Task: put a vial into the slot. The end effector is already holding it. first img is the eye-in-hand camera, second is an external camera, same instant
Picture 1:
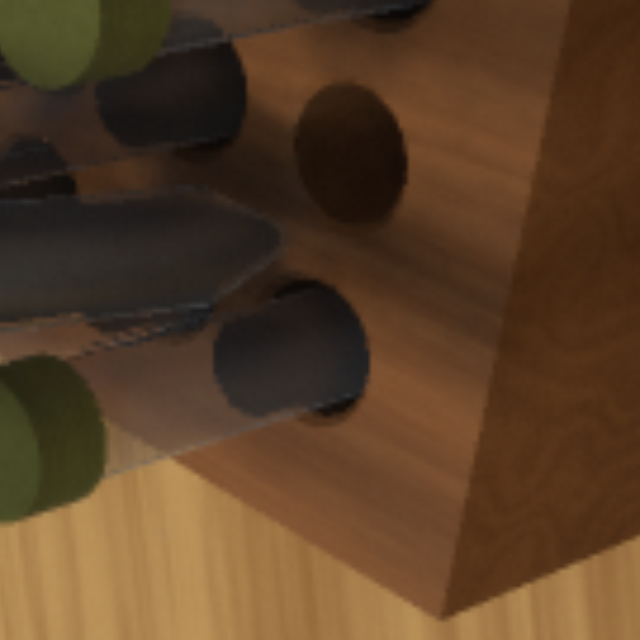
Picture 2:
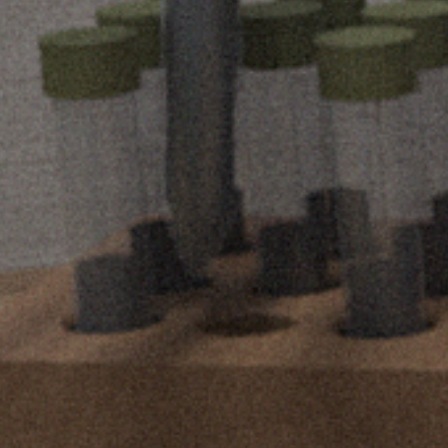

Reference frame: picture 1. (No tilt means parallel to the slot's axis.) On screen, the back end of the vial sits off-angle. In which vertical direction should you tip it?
Down
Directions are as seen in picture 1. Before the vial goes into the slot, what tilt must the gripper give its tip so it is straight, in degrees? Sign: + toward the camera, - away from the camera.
-6°
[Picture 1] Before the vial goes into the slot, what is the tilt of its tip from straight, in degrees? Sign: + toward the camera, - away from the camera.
+6°
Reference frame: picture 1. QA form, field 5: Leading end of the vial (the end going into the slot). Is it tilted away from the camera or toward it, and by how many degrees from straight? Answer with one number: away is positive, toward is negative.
-6°
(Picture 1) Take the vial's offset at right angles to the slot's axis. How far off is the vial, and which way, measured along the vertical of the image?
4.3 mm toward the bottom
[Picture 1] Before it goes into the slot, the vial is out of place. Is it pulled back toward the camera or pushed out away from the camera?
Pushed out
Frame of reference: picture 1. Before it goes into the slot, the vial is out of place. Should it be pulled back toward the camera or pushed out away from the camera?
Pulled back
